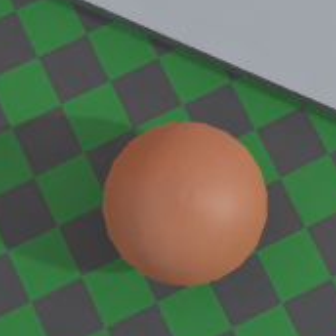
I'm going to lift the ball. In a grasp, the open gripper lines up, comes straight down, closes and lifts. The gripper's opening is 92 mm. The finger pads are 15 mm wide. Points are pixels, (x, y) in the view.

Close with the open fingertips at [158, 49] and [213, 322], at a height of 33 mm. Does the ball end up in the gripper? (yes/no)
yes
